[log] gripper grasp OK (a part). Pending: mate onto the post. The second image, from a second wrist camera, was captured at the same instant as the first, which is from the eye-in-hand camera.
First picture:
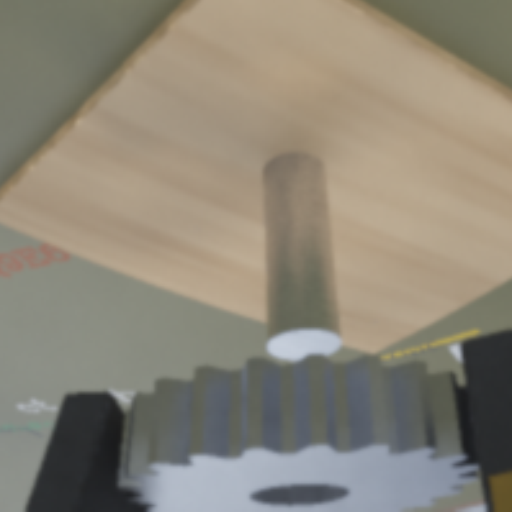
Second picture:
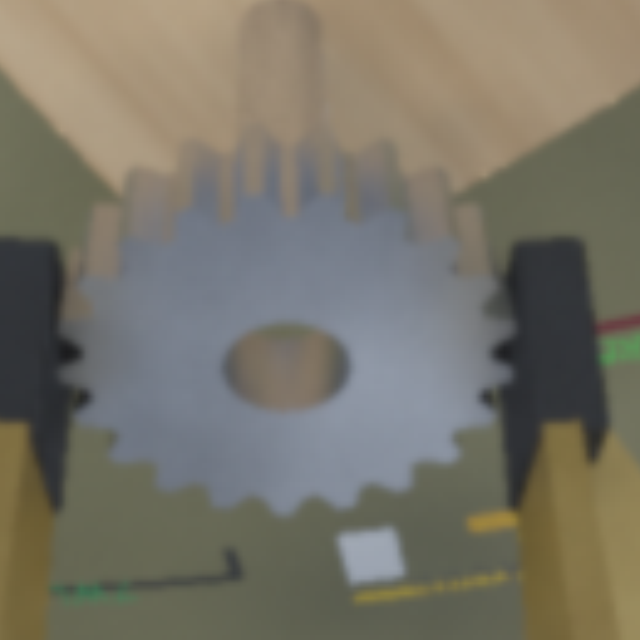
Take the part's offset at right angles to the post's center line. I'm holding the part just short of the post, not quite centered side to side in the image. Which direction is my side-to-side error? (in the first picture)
Leftward.
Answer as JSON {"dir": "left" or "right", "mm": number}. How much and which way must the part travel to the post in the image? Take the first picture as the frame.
{"dir": "right", "mm": 1}
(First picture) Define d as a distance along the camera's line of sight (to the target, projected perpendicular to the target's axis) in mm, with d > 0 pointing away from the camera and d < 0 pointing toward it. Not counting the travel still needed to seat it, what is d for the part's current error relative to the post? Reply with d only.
-4
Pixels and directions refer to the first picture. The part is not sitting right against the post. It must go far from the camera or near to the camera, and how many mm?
Far from the camera, by 4 mm.
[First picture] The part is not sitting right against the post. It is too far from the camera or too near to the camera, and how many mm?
Too near to the camera, by 4 mm.
